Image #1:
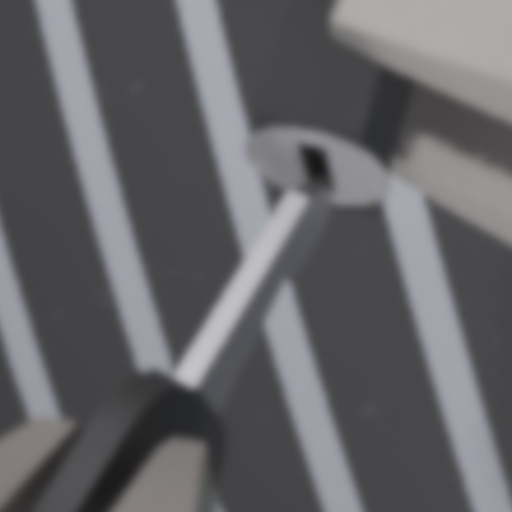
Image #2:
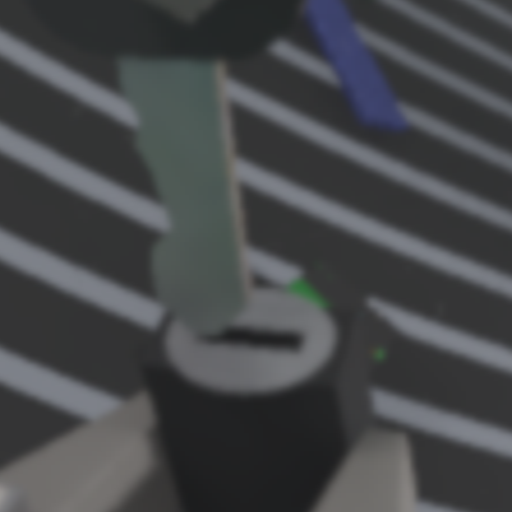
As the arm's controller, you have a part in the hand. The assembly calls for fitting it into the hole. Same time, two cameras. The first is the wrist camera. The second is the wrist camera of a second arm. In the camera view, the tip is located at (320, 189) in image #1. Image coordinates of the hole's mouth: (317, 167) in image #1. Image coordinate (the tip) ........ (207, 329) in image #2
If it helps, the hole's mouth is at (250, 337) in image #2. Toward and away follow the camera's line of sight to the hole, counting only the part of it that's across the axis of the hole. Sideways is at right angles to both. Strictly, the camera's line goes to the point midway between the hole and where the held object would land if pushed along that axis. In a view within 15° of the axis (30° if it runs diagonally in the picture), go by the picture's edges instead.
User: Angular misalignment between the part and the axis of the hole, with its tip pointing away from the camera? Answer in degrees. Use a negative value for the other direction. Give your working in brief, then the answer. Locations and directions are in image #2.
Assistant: Tip at (207, 329)
20 mm back along its center line: (176, 116)
If it were straight, that would be at (168, 140)
The difference has a component of 29.3 px further from the camera
At about 6.2 px/mm, that's 29.3 / 6.2 = 4.7 mm
Its tail end leans asin(4.7 / 20) = 14° that way, so its tip points nearer to the camera
Answer: -14

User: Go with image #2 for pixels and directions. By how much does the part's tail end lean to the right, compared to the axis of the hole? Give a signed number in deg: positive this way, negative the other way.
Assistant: 3
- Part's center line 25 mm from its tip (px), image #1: (197, 395)
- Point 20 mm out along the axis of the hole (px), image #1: (263, 347)
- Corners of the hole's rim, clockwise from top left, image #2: (202, 321), (306, 332), (300, 353), (193, 341)
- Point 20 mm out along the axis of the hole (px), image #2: (214, 149)
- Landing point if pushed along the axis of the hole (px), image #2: (208, 333)
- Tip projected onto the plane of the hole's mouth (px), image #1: (321, 186)

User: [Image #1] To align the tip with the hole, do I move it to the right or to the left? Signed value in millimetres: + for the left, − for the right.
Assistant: 0.9

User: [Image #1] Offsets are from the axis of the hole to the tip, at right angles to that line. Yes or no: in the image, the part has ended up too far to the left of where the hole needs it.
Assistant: No
